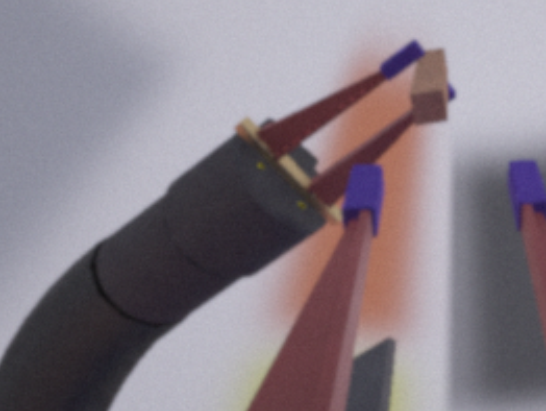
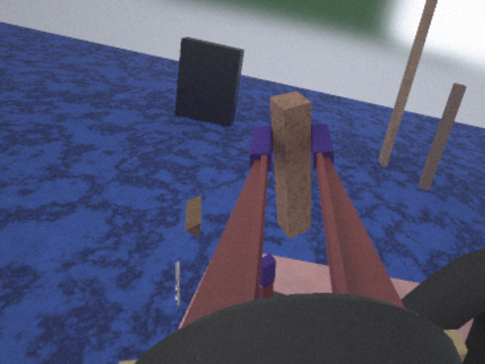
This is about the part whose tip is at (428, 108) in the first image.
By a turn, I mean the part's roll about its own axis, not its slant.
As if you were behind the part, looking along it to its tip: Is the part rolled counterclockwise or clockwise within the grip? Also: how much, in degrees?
counterclockwise, 27.9 degrees
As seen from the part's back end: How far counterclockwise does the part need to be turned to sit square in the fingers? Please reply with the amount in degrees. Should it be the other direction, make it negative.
-27.9
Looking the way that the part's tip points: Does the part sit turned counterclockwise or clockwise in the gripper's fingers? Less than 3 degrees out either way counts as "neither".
counterclockwise
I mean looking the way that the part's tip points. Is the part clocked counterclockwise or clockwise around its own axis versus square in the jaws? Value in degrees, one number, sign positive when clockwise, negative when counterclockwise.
-27.9
